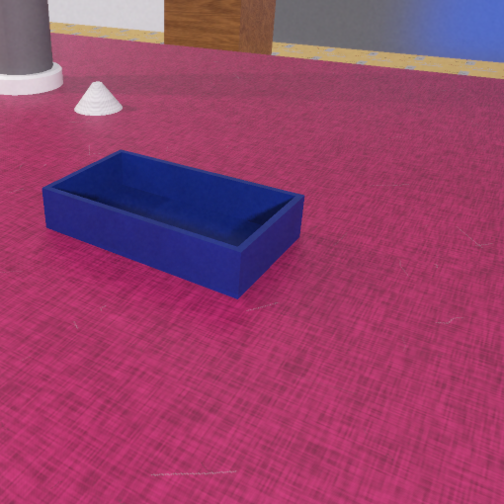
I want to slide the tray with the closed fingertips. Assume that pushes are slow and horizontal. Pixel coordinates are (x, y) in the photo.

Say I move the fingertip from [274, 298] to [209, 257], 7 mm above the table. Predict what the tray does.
It slides along with almost no turn.
